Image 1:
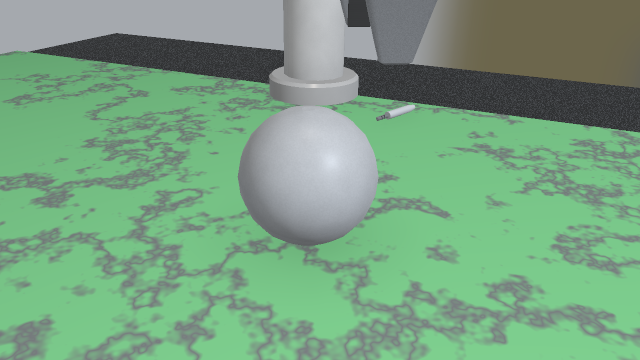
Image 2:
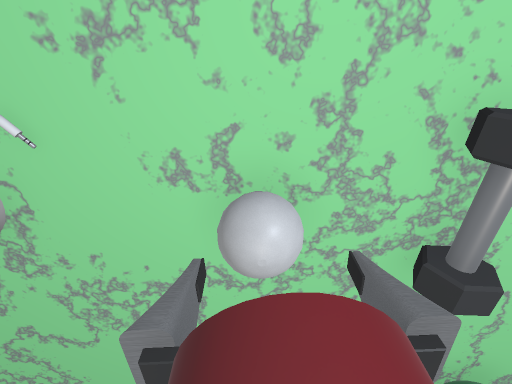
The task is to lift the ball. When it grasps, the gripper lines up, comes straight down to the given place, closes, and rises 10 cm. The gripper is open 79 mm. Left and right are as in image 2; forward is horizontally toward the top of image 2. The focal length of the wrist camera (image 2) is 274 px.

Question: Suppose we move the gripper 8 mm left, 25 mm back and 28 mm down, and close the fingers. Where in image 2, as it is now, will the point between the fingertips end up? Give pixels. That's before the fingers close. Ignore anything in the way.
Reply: [260, 263]

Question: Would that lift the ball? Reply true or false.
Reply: false

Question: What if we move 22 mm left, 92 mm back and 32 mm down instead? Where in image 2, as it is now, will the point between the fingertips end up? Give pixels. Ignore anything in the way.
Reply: [242, 325]

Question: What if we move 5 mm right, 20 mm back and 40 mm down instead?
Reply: [278, 247]
